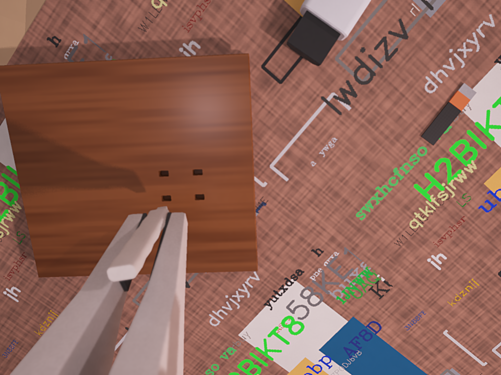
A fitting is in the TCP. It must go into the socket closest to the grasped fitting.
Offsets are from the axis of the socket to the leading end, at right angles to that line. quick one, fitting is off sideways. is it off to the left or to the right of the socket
to the right

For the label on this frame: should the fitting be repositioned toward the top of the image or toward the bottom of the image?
Top

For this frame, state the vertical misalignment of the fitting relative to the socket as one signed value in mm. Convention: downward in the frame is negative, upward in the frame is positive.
-2 mm

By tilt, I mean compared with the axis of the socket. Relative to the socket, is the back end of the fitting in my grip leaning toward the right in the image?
Yes

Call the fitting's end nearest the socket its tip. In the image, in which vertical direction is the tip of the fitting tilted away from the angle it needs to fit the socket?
Up
